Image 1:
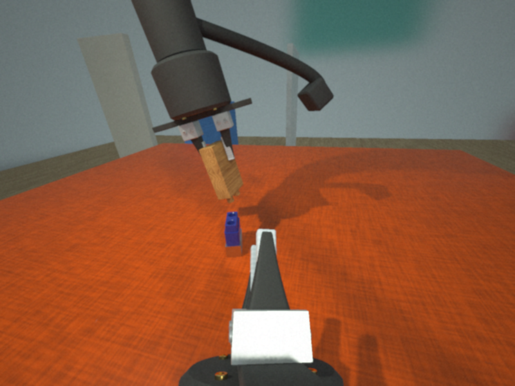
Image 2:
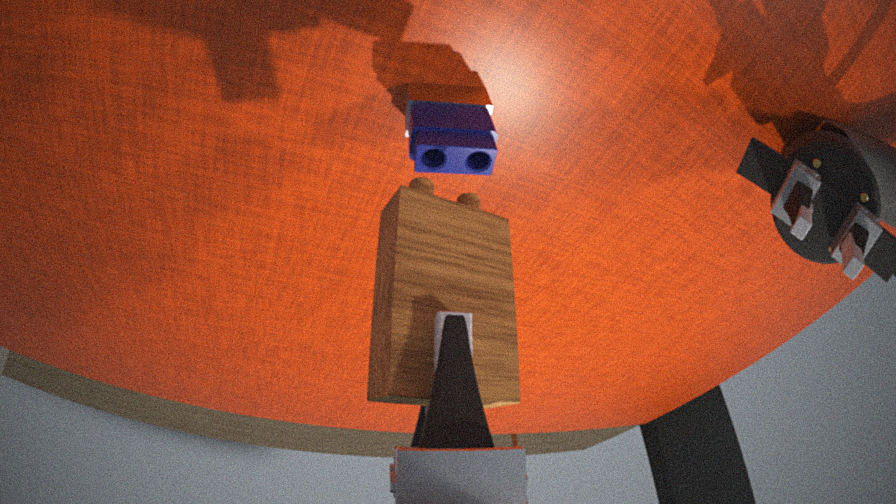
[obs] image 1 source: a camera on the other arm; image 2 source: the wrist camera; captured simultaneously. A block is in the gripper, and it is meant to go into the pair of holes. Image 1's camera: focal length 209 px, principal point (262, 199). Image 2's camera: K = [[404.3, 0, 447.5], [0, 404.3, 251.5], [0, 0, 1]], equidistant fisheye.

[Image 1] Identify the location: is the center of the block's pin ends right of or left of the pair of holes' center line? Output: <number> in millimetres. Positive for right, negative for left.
6.7
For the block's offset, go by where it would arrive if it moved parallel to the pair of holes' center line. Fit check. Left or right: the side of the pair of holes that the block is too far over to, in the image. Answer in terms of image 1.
Right
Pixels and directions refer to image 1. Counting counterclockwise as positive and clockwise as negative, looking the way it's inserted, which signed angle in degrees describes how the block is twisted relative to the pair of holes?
-20.9°
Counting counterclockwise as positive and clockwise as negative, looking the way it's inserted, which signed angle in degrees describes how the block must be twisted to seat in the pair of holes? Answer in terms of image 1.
20.9°
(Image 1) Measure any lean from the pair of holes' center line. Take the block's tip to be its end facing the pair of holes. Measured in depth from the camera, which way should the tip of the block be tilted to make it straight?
Away from the camera
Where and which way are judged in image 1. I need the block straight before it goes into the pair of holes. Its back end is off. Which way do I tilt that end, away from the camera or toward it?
Toward the camera.
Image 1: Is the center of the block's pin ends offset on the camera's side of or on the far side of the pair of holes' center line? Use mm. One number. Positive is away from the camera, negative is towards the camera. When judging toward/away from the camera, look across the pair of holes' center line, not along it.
6.8
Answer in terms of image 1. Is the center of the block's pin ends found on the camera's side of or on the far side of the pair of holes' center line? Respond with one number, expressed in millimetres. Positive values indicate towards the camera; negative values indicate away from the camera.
-6.8
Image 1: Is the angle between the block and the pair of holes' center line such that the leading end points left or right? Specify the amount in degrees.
12.5 degrees right
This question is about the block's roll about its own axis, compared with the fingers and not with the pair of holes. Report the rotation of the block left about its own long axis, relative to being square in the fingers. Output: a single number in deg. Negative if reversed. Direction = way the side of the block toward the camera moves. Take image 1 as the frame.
20.9
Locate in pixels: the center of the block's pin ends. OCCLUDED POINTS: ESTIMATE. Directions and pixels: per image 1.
(234, 198)
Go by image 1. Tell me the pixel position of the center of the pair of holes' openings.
(231, 218)
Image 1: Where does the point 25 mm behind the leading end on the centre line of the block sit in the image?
(227, 181)
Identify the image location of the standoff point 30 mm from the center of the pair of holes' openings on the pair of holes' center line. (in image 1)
(229, 198)
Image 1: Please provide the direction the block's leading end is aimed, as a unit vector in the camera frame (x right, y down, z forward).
[0.26, 0.88, 0.41]
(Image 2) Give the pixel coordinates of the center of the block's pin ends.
(445, 191)
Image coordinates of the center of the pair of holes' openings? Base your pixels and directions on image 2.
(455, 160)
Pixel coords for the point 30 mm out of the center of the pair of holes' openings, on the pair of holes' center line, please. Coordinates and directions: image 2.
(464, 209)
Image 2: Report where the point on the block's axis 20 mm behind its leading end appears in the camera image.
(445, 238)
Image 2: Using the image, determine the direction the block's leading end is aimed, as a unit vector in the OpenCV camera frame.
[0.00, -0.89, 0.46]
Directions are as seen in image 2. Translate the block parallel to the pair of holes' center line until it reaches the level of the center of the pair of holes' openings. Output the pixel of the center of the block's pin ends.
(439, 149)
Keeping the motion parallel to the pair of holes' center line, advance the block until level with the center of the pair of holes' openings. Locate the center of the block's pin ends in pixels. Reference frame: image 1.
(236, 215)
